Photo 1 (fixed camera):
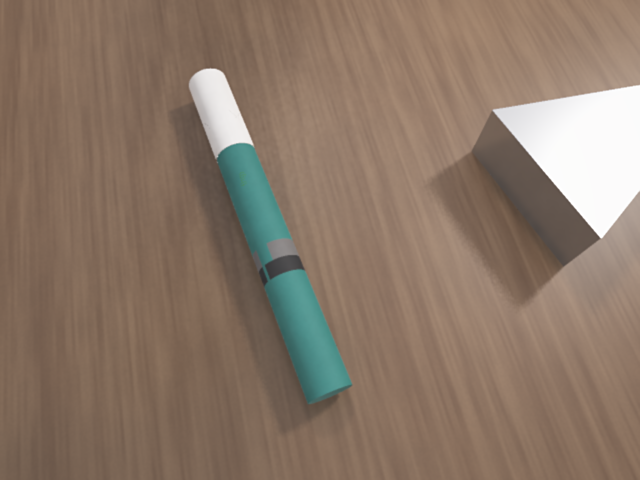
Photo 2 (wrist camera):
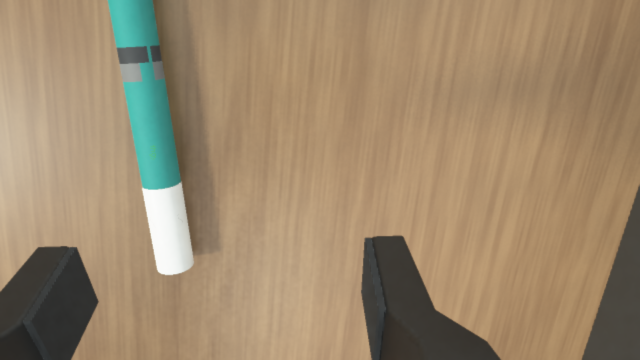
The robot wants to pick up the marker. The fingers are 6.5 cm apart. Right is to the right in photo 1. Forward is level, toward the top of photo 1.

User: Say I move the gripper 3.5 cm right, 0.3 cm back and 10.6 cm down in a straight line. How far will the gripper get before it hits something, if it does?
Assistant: About 10.3 cm
